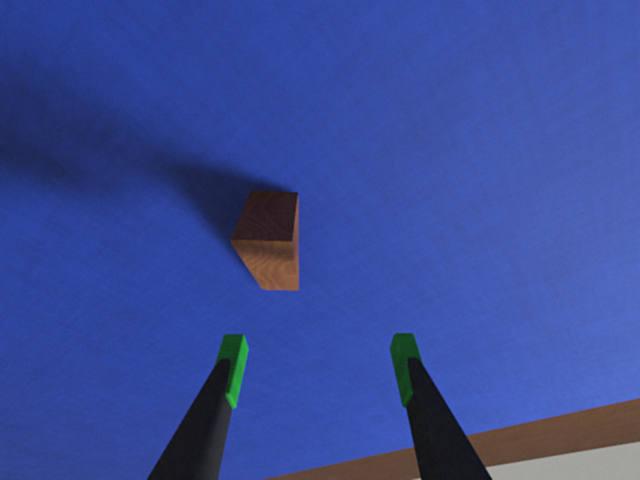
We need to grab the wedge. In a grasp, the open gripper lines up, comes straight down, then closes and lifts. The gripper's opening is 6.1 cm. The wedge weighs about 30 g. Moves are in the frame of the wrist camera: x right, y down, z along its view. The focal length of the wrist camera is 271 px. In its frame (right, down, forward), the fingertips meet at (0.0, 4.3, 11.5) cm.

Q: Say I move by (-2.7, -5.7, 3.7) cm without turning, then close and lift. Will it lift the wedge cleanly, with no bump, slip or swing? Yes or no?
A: Yes

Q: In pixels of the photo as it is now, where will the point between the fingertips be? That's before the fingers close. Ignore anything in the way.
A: (270, 215)

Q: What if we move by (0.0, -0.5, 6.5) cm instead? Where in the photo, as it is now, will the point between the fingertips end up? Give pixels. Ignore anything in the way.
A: (319, 297)

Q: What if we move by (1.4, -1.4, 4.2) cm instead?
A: (343, 289)

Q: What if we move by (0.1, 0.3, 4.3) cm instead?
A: (320, 318)
